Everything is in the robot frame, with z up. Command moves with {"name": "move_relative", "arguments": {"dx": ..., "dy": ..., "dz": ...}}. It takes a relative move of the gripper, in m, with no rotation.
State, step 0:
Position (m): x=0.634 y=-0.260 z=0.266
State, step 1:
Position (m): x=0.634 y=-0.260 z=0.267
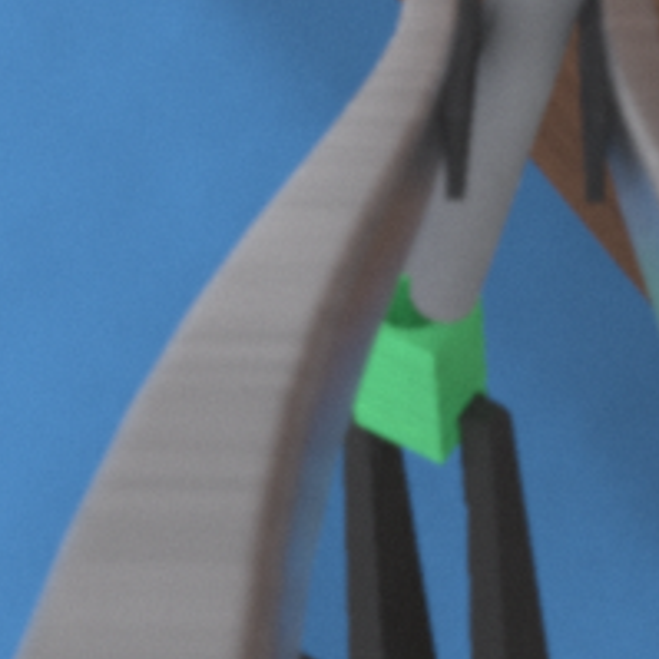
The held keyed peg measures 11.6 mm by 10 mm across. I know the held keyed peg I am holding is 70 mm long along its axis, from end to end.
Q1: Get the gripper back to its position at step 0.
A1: {"name": "move_relative", "arguments": {"dx": 0.000, "dy": 0.000, "dz": -0.001}}
